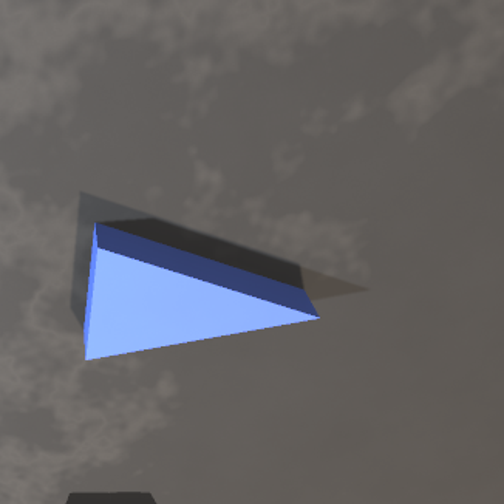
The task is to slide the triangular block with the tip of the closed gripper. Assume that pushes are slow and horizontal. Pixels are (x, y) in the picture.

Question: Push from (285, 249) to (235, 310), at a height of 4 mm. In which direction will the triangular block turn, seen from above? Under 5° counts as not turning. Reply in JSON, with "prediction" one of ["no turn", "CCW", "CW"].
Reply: {"prediction": "CW"}
